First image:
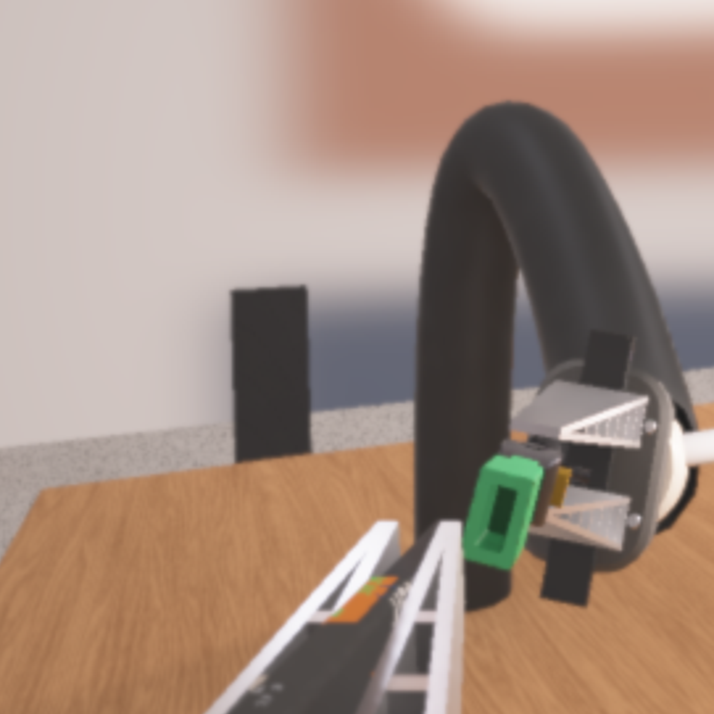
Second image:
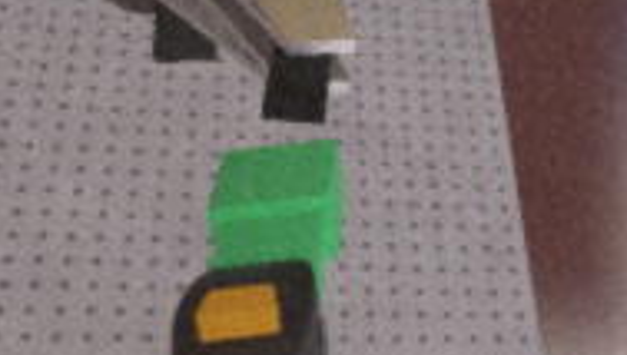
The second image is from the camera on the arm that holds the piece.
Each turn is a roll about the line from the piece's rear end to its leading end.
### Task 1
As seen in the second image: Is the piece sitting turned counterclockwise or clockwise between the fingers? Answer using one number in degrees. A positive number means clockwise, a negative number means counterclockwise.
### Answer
-4
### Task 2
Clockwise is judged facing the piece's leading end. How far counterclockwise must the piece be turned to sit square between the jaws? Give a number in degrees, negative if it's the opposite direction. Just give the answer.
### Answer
4
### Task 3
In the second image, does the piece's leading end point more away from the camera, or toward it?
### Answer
Away
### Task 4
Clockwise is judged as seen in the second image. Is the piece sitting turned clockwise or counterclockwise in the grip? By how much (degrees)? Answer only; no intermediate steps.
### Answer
Counterclockwise, 4 degrees
